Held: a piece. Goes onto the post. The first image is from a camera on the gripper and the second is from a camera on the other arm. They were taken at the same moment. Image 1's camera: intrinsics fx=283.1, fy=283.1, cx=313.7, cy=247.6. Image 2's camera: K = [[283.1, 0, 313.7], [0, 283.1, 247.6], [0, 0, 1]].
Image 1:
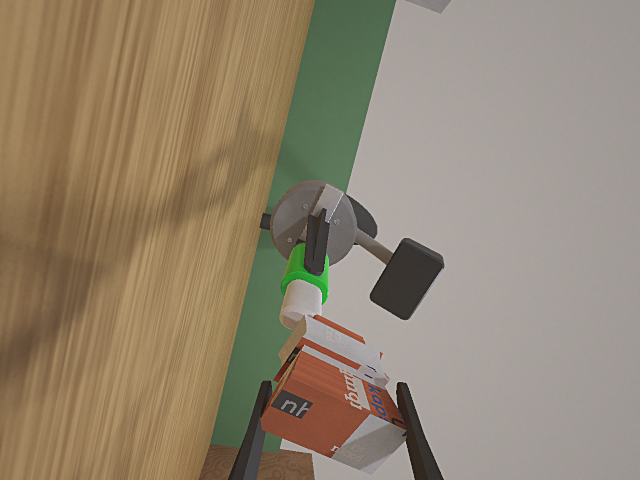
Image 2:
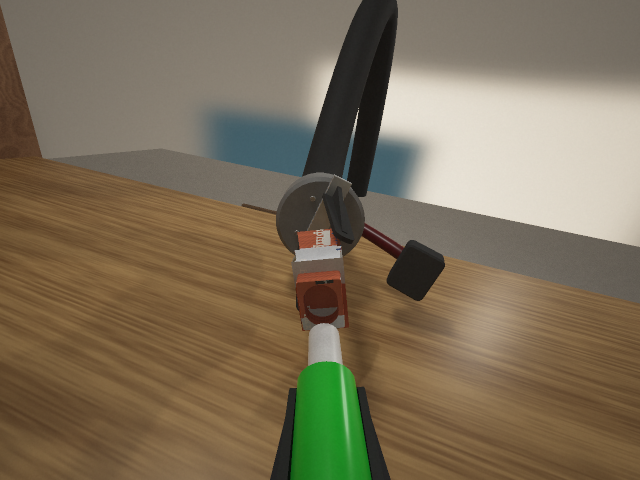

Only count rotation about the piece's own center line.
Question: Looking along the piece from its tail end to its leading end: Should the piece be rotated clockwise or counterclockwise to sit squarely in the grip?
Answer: Counterclockwise

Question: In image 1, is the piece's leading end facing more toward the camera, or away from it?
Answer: Away
